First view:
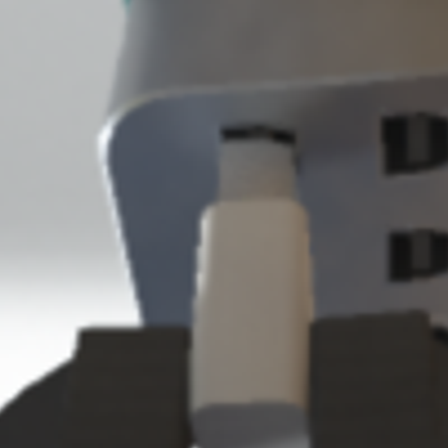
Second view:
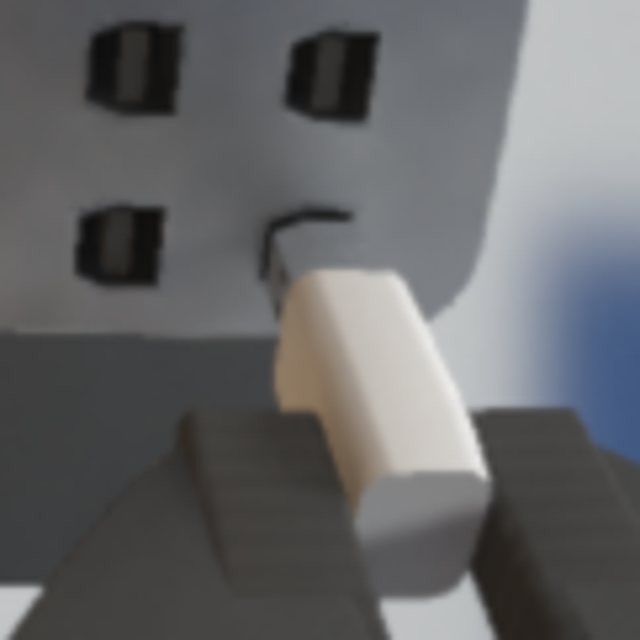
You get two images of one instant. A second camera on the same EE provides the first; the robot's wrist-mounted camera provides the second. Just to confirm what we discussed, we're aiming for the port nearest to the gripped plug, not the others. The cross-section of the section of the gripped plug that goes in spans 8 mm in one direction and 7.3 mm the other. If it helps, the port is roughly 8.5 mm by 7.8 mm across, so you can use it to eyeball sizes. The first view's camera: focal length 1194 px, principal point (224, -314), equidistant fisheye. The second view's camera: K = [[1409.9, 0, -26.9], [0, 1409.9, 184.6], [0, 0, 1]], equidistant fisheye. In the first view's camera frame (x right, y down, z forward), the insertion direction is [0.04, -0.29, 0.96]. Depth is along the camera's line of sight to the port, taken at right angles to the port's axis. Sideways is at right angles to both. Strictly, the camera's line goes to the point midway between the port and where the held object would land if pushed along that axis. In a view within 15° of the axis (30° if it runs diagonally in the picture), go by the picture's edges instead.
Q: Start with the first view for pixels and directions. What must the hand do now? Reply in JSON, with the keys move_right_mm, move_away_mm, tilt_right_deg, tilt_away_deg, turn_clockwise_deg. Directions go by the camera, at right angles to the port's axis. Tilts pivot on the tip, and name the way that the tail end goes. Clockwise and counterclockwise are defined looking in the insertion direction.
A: {"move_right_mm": 0.0, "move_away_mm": -0.1, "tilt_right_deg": 0, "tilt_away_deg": 0, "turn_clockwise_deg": 0}

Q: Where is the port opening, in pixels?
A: (260, 156)

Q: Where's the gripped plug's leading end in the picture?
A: (260, 167)

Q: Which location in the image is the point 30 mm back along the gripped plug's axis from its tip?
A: (254, 379)

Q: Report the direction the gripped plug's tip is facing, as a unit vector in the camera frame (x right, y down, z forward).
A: [0.04, -0.28, 0.96]

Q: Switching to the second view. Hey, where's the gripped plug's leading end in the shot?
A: (309, 259)

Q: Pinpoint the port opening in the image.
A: (305, 251)

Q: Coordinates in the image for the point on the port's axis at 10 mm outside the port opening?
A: (328, 309)

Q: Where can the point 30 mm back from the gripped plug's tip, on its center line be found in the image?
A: (390, 470)

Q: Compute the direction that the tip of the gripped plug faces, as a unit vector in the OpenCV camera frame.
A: [0.01, -0.46, 0.89]

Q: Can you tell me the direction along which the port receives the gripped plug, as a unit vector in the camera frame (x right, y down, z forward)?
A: [0.01, -0.45, 0.89]

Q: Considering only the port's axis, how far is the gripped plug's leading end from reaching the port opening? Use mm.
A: 1.8 mm

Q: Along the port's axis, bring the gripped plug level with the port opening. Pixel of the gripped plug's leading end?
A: (305, 249)

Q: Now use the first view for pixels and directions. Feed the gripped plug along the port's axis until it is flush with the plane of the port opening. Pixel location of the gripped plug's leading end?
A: (260, 157)
